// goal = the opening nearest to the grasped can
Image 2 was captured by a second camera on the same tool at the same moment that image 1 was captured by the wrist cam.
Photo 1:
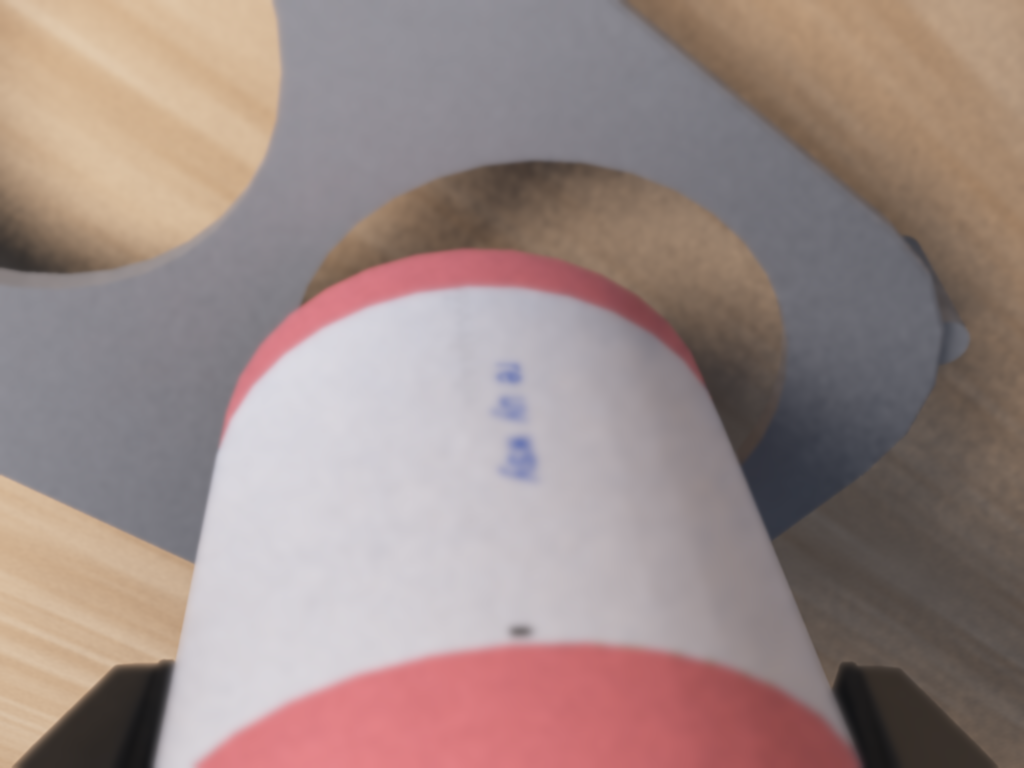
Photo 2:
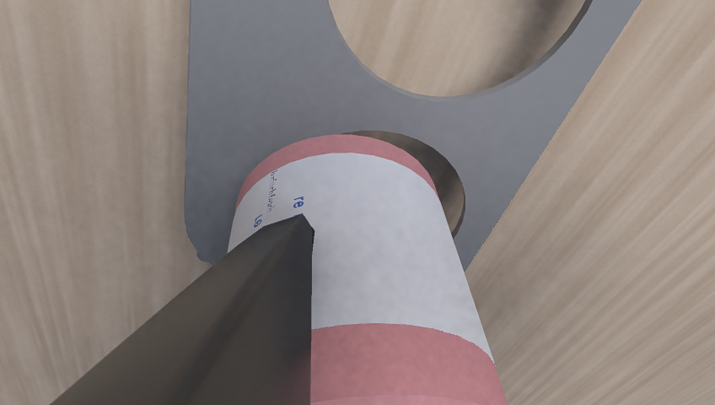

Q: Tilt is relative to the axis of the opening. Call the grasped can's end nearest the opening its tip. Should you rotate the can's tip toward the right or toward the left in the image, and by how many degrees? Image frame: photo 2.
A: Toward the right, 5°

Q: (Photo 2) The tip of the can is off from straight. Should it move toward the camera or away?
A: away

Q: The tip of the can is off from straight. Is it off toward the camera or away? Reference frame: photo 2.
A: toward

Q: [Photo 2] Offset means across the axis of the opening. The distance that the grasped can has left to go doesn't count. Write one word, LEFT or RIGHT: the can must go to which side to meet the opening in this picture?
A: RIGHT

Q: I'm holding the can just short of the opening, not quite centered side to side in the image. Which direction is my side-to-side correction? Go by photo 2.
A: Rightward.

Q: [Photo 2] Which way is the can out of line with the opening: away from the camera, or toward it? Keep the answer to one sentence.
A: It is out of line toward the camera.

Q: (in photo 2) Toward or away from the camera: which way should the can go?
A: Away from the camera
